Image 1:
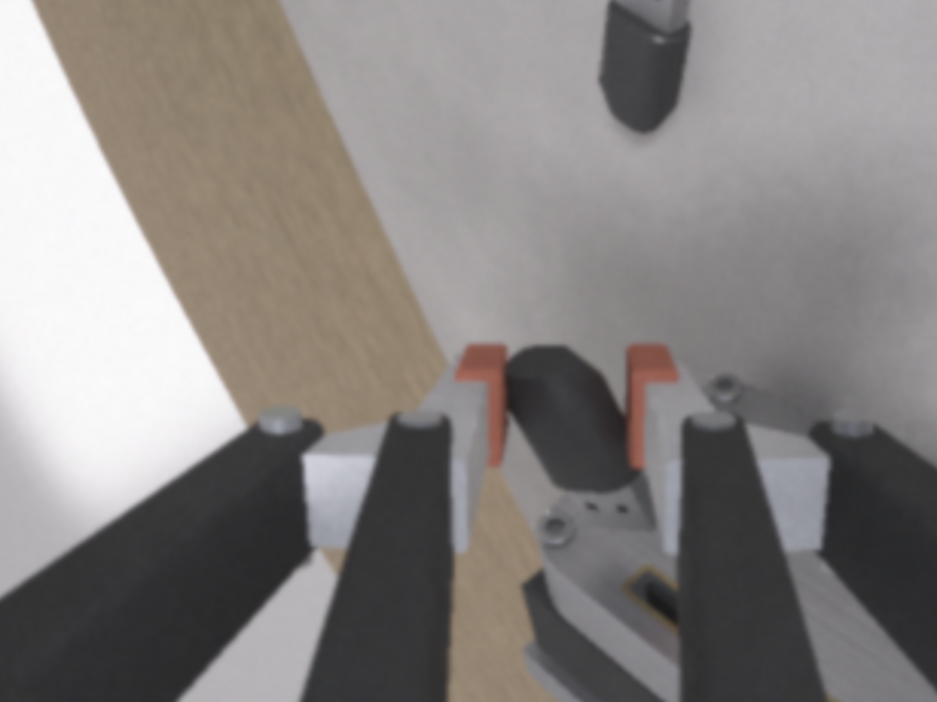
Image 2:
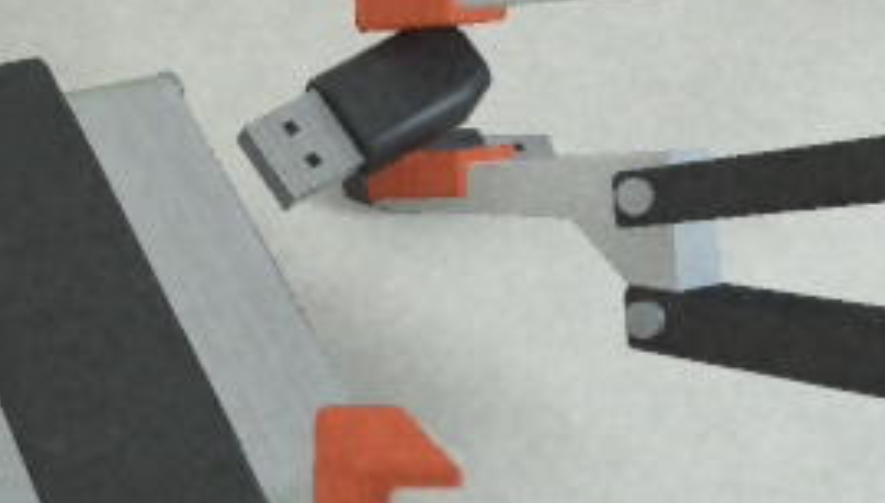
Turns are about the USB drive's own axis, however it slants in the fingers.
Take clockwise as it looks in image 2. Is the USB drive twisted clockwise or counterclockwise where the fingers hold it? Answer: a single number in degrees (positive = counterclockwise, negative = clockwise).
24
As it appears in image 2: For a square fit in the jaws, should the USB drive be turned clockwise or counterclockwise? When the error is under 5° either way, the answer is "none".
Clockwise
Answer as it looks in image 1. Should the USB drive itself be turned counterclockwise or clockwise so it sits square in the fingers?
Counterclockwise
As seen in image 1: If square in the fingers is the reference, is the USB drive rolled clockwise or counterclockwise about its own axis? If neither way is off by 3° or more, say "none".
Clockwise
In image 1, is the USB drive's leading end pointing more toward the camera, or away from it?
Away
